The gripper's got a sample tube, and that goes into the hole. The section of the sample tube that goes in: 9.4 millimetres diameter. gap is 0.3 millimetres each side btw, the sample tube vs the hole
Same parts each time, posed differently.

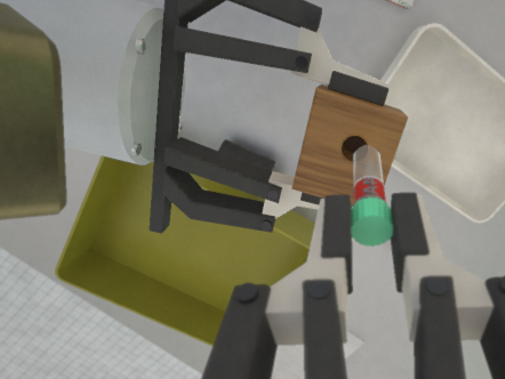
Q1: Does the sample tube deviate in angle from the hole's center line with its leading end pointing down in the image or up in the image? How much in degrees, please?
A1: 18.7° up

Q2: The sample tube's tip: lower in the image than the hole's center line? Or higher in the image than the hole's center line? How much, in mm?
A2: 0.4 mm higher

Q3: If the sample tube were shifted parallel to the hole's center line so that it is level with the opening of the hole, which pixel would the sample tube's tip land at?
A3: (365, 148)

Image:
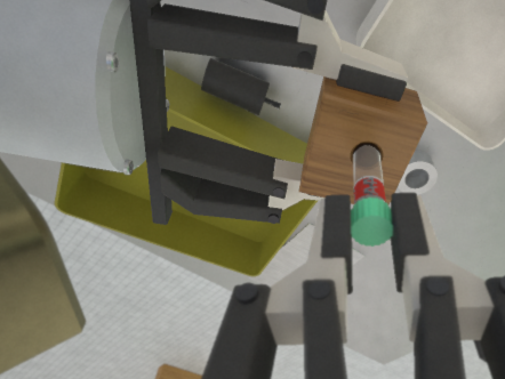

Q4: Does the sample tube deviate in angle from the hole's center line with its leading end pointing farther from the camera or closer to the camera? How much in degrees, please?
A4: 0.0°

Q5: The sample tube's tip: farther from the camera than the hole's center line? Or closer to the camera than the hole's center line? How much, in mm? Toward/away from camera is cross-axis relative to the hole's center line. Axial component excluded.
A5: 0.0 mm

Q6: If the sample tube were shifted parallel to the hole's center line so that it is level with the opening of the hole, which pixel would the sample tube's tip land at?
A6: (366, 156)

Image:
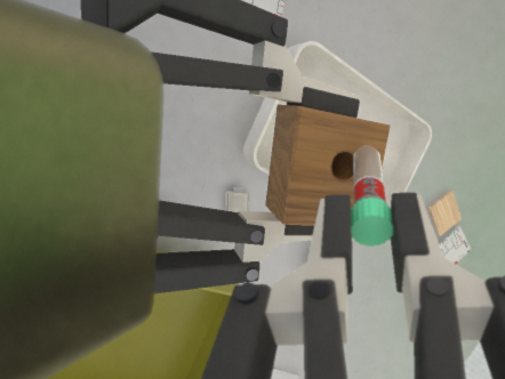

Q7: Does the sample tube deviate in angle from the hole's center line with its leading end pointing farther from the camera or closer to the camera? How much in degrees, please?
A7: 15.5° farther

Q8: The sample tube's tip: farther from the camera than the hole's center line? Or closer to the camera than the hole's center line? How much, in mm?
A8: 4.4 mm farther

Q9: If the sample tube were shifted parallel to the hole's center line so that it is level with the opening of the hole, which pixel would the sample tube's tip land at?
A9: (360, 154)
